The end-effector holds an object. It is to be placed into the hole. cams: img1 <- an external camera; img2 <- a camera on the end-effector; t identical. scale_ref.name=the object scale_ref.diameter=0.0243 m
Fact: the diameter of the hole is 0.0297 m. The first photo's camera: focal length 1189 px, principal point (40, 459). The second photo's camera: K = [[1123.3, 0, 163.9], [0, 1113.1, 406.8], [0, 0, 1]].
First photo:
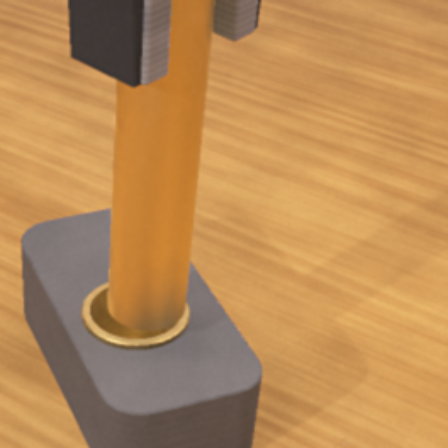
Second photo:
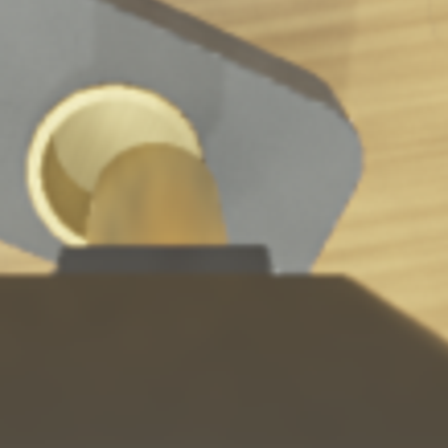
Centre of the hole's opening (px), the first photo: (135, 309)
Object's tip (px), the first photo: (146, 305)
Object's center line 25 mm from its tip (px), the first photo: (151, 238)
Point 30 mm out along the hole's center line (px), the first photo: (138, 231)
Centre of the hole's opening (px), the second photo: (116, 175)
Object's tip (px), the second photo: (155, 204)
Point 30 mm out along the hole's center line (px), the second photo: (109, 227)
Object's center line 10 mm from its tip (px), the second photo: (156, 222)
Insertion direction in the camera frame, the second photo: [0.00, -0.48, 0.88]
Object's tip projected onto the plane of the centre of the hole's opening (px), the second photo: (156, 192)
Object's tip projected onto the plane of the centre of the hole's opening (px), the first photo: (145, 325)

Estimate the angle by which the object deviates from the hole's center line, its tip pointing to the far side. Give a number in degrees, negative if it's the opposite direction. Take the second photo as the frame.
1

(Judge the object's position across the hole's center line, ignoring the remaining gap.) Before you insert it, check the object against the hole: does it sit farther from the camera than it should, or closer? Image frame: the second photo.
Farther

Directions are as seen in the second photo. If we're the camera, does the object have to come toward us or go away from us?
toward us
